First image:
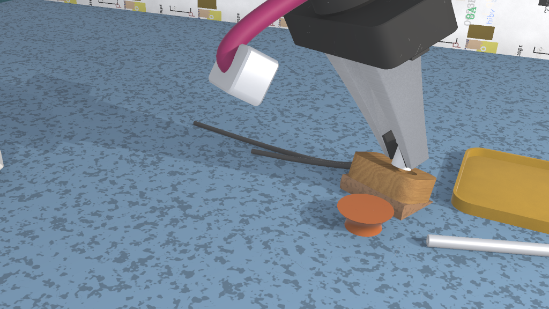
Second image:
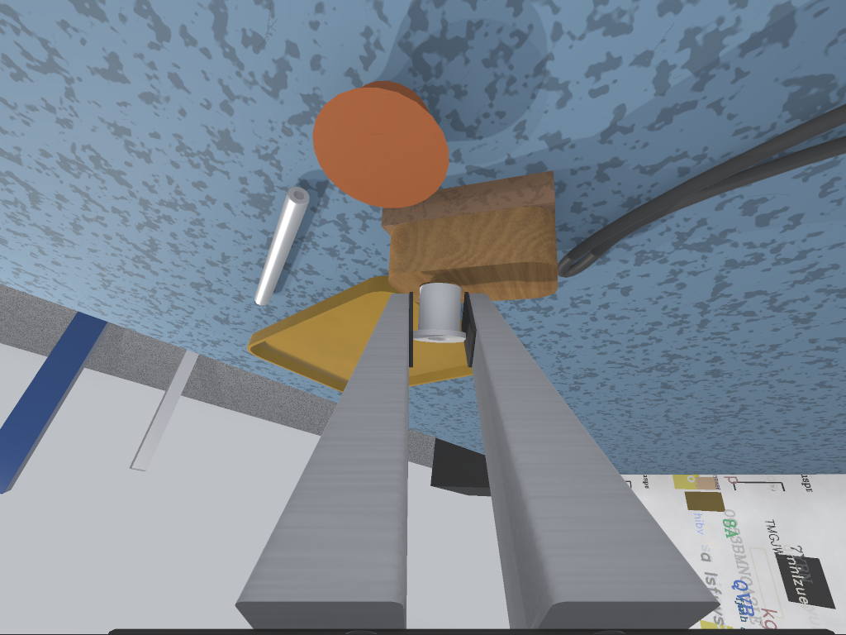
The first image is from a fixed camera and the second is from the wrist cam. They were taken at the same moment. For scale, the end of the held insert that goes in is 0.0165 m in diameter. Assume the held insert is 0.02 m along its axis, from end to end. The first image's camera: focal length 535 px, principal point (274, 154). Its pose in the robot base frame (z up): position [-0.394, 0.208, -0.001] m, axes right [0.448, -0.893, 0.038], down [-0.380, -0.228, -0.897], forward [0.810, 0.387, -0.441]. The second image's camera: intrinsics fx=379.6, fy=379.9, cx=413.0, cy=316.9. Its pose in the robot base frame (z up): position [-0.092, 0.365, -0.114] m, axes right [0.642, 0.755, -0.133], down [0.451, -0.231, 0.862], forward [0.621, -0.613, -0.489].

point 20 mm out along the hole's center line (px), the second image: (438, 334)
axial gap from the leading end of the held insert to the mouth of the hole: 3.0 mm
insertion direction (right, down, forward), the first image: [-0.26, 0.94, 0.24]
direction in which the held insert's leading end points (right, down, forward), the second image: [0.05, -0.98, 0.19]

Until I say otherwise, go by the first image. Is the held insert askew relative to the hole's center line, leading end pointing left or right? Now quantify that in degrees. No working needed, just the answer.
2° left
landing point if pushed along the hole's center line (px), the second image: (440, 281)

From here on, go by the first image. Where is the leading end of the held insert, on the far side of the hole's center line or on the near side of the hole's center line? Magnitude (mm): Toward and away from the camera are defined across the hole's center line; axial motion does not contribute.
5.1 mm to the near side

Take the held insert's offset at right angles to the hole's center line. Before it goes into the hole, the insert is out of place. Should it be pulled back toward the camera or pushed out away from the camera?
Pushed out
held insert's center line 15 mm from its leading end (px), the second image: (439, 325)
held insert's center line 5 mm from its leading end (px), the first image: (403, 161)
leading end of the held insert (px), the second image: (440, 288)
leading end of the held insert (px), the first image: (400, 166)
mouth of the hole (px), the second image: (439, 287)
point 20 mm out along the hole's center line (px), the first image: (414, 148)
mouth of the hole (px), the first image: (407, 171)
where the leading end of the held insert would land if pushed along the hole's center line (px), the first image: (399, 170)
